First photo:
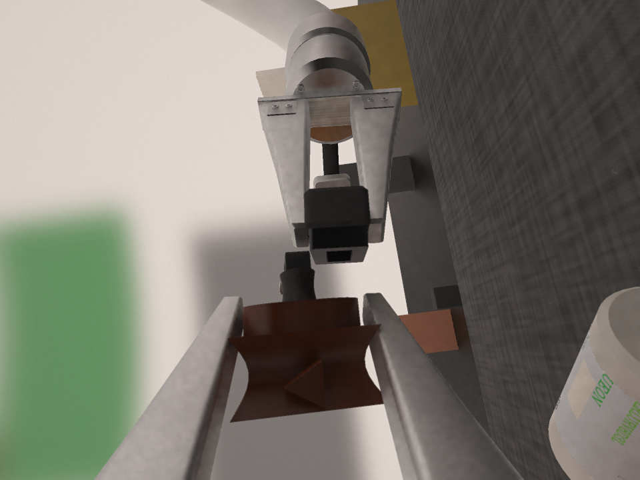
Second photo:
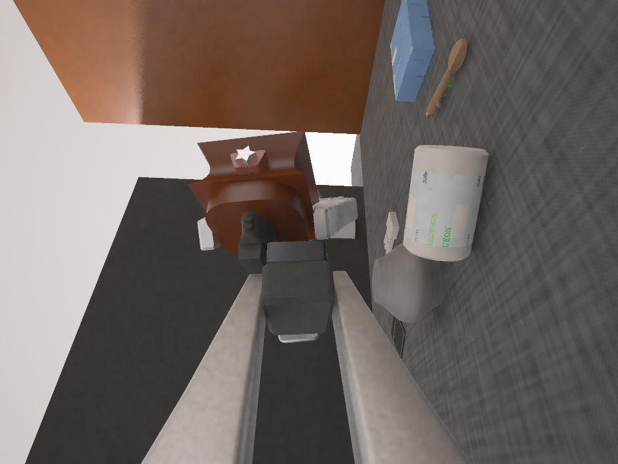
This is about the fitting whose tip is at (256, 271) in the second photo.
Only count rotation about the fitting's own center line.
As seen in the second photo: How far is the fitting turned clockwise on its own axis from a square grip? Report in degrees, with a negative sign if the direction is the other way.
-4

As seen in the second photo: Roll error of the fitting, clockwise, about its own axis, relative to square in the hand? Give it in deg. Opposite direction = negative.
-4

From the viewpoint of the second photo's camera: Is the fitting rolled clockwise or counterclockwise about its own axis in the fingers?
counterclockwise
